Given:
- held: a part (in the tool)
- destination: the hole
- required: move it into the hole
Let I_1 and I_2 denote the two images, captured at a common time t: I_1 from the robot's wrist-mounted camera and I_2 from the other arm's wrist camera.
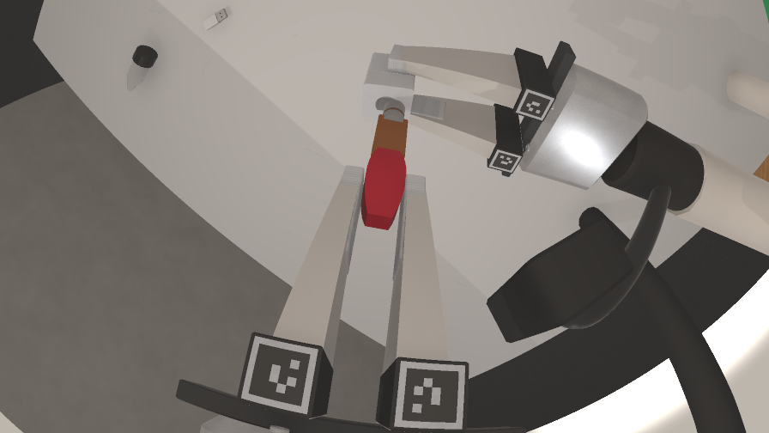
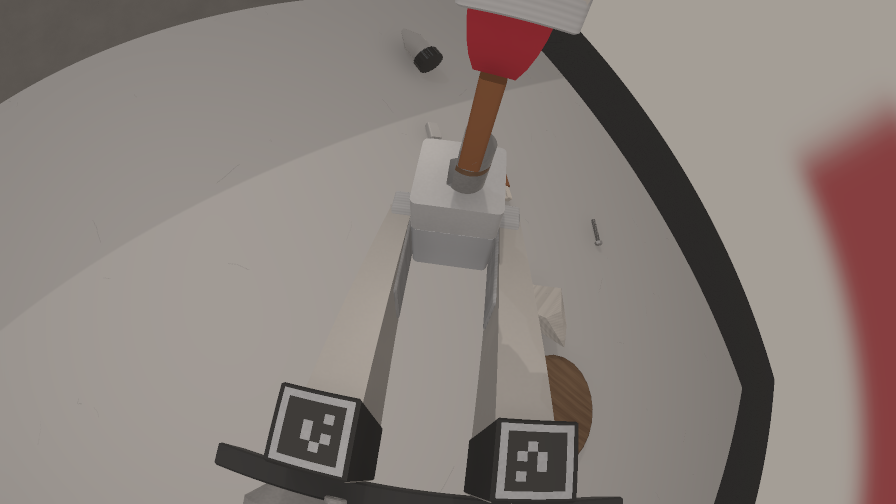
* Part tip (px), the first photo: [394, 107]
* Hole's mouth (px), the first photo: [386, 105]
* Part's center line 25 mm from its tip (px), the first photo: [390, 139]
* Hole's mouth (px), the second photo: [461, 173]
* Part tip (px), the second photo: [465, 179]
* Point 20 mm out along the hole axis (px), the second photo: [468, 118]
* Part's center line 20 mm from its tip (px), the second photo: [480, 123]
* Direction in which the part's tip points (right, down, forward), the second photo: [-0.14, 0.48, 0.87]
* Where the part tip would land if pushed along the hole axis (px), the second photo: [464, 185]
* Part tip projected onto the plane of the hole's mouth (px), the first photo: [395, 104]
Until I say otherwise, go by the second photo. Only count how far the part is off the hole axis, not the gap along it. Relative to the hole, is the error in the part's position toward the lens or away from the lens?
Toward the lens
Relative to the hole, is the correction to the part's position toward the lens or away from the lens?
Away from the lens
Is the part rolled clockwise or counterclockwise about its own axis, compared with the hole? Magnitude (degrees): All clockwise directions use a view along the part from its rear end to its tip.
5 degrees clockwise
